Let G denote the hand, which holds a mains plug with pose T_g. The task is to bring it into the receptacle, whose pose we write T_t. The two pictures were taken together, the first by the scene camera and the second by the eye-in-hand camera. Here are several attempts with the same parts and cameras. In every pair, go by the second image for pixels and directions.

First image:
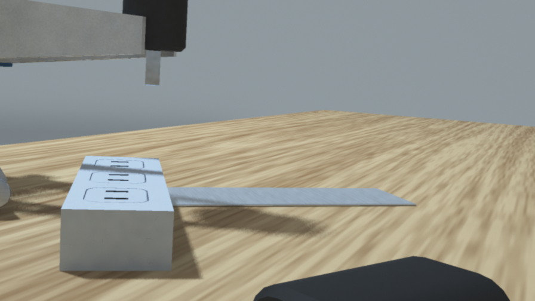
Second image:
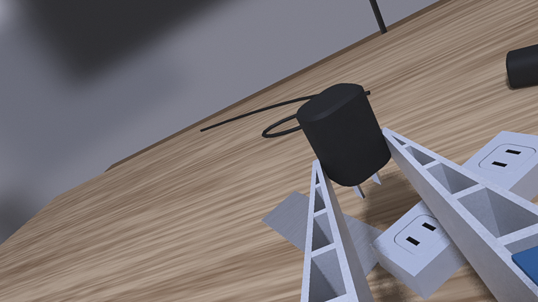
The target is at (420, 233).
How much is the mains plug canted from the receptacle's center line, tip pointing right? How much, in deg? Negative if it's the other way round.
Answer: 0

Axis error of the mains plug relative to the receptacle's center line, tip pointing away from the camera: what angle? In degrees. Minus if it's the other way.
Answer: 0

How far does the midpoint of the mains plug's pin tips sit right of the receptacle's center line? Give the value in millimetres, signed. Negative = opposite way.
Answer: -14.8

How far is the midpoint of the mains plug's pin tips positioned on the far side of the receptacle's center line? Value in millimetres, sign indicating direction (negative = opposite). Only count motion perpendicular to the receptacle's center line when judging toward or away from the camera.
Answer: +6.7
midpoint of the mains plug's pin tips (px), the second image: (369, 189)

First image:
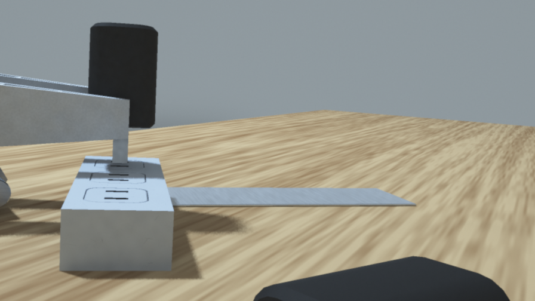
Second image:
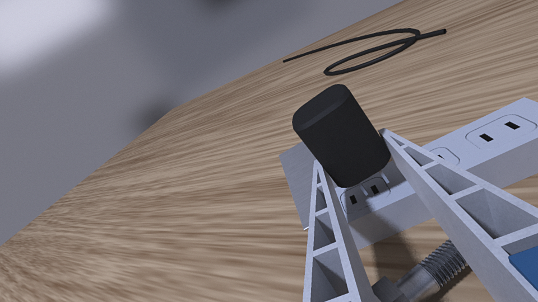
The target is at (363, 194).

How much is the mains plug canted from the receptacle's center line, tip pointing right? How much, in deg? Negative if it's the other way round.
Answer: +6

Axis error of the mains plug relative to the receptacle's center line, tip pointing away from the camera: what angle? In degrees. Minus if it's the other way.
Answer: 0

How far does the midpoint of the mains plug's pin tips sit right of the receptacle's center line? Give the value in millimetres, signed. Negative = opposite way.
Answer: +7.8

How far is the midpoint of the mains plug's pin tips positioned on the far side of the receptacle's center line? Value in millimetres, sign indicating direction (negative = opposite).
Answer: +0.2
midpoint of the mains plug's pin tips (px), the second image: (376, 186)

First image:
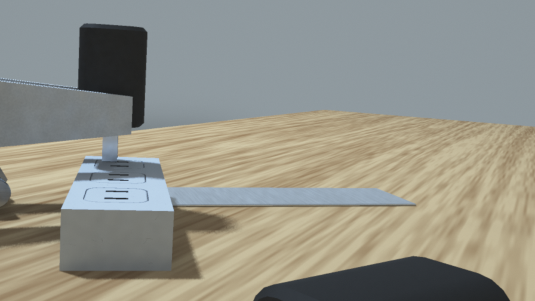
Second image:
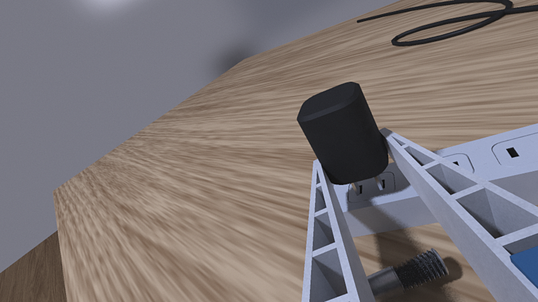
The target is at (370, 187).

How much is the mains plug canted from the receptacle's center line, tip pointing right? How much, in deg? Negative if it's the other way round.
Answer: 0

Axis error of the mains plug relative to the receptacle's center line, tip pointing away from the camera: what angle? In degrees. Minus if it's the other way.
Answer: 0

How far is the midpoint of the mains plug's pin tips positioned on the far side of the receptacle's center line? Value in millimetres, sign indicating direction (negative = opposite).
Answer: -4.2
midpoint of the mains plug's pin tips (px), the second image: (369, 189)

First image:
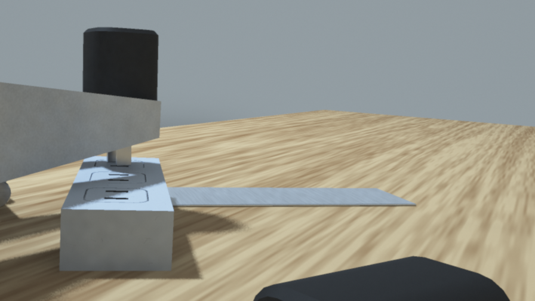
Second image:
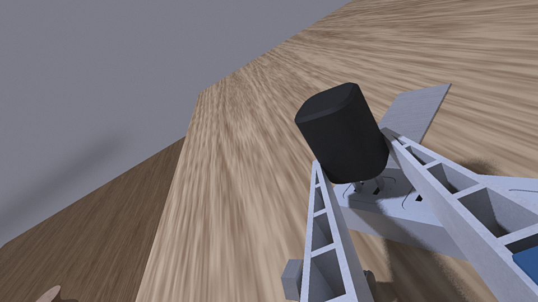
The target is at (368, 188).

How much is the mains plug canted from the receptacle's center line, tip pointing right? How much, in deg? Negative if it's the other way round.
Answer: +2

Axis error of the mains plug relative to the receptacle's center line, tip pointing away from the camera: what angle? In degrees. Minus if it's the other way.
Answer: 0

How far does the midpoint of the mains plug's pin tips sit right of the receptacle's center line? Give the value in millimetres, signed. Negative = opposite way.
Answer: +1.4

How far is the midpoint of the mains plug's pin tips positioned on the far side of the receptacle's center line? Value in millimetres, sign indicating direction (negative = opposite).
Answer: -2.1
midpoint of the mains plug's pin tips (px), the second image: (371, 188)
